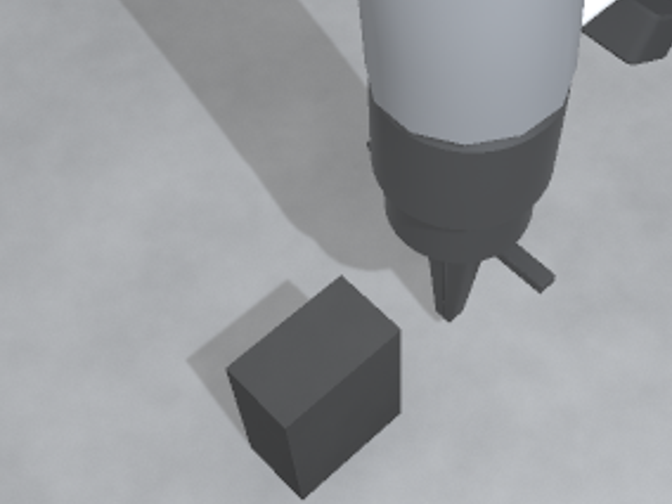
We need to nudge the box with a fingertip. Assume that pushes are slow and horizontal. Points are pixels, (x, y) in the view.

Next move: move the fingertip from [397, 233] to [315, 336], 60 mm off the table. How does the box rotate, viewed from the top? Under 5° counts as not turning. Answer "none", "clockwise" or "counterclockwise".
counterclockwise
